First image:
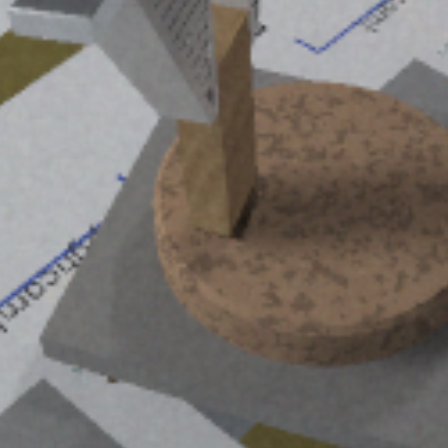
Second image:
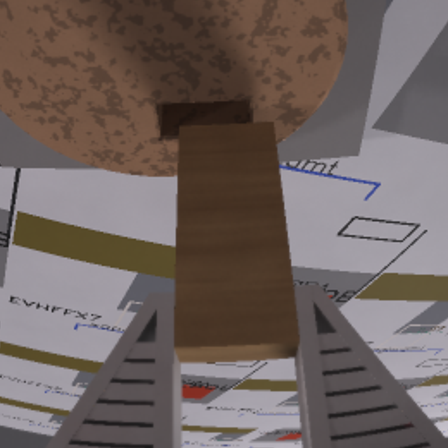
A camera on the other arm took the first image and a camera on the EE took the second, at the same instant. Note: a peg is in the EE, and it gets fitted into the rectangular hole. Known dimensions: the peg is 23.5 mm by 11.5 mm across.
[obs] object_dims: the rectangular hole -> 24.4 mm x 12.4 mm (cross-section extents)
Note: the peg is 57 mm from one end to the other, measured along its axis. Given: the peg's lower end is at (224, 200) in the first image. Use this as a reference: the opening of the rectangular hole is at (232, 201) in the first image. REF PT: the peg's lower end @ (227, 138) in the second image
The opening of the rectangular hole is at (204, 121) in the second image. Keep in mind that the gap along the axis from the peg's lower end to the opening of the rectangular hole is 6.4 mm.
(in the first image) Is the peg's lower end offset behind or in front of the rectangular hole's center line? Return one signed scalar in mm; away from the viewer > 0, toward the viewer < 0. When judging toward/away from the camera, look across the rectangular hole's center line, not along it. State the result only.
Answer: -5

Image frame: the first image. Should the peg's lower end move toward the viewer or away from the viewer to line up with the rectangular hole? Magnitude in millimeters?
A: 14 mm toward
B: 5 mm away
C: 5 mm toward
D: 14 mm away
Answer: B

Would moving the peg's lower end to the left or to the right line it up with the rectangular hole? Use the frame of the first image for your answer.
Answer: Right

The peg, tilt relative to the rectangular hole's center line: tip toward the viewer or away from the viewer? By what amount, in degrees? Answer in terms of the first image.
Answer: 1.0 deg toward
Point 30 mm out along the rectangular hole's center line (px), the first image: (231, 124)
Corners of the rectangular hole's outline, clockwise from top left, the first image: (225, 166), (266, 176), (239, 238), (196, 227)
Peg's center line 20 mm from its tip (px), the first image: (219, 147)
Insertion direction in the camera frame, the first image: [0.05, 0.65, 0.76]
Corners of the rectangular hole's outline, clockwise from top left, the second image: (155, 106), (250, 101), (250, 134), (160, 138)
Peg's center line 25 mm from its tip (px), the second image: (231, 222)
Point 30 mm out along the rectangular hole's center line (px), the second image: (205, 214)
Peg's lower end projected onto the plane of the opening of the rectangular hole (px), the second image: (226, 120)
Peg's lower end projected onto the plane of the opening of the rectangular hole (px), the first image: (224, 216)
